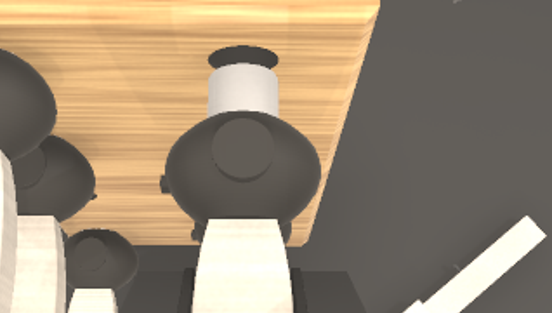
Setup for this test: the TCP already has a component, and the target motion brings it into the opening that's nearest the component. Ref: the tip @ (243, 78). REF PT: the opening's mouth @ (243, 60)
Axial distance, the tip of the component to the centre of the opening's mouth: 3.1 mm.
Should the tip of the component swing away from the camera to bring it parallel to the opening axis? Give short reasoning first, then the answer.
If it were straight, the component would be seen about 67° from end-on
It's seen about 65° from end-on
Its rear end leans 67 - 65 = 2° towards the camera, so its tip points away from the camera
Answer: no

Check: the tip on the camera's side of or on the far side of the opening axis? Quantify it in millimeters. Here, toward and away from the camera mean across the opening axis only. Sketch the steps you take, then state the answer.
Tip at (243, 78), opening at (243, 60)
Gap along the axis ≈ 3.1 mm
Pushed straight in, it lands at (243, 60)
Its miss has a component of 0.1 px towards the camera
Scale that way ≈ 2.53 px/mm
Offset = 0.1 / 2.53 = 0.0 mm
Answer: 0.0 mm
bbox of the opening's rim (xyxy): [207, 45, 278, 74]
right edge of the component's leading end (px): (276, 78)
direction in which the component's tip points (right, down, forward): [0.00, -0.90, 0.43]
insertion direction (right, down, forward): [0.00, -0.92, 0.40]
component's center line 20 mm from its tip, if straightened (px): (243, 201)
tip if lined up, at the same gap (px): (243, 78)
